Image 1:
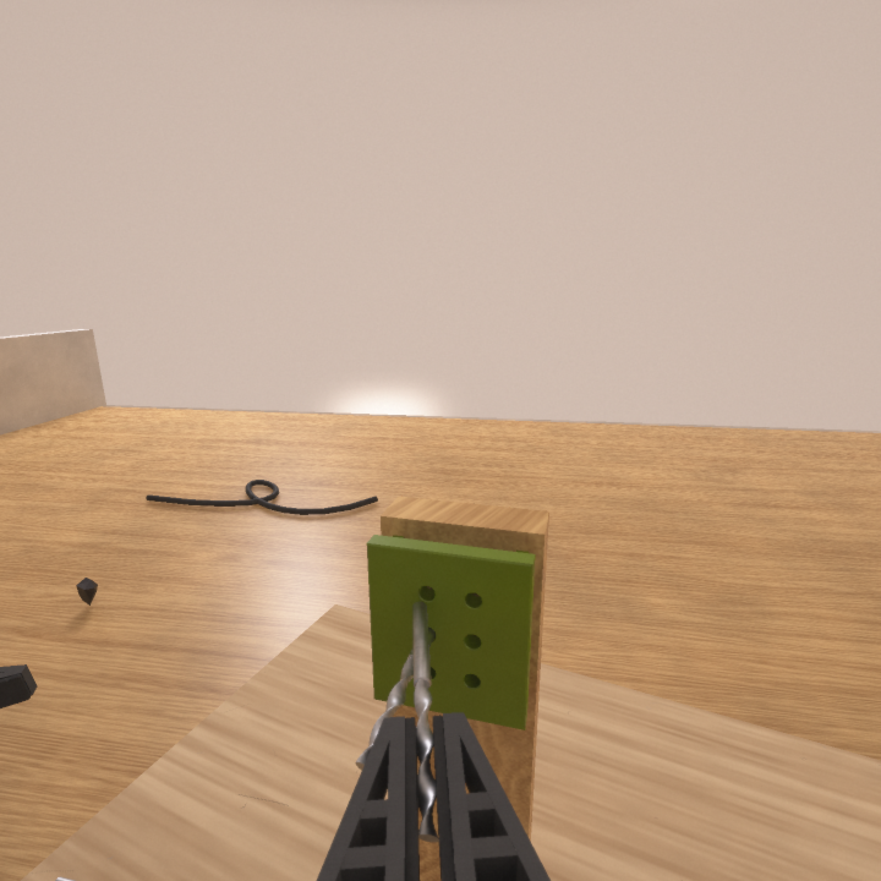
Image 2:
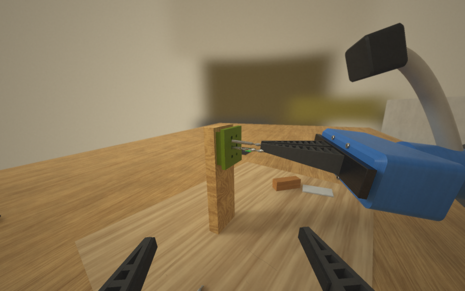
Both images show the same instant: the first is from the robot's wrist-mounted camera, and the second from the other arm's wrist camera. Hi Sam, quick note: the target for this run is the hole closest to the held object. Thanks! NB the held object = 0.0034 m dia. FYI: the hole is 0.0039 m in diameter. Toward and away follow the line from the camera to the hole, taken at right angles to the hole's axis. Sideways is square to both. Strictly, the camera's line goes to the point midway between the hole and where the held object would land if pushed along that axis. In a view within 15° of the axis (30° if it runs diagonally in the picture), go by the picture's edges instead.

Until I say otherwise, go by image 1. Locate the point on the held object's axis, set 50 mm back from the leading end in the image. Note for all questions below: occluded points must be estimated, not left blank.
(428, 837)
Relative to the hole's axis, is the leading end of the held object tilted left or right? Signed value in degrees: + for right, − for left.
-20
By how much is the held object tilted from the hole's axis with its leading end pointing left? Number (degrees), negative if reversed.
+20
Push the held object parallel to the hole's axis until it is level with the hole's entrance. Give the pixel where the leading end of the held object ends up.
(420, 604)
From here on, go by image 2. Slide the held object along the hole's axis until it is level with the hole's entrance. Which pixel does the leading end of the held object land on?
(231, 140)
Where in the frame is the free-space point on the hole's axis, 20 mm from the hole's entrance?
(248, 139)
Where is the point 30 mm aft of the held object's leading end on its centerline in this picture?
(258, 144)
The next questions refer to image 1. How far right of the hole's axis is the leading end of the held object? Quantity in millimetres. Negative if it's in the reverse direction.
-0.2
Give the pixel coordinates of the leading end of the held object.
(419, 606)
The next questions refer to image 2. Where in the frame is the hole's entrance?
(231, 137)
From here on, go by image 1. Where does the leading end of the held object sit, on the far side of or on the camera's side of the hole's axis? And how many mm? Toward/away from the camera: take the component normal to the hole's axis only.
far side, 3.5 mm
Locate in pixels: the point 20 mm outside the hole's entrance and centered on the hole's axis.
(397, 648)
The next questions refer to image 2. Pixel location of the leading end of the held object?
(231, 140)
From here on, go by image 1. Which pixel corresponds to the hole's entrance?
(426, 594)
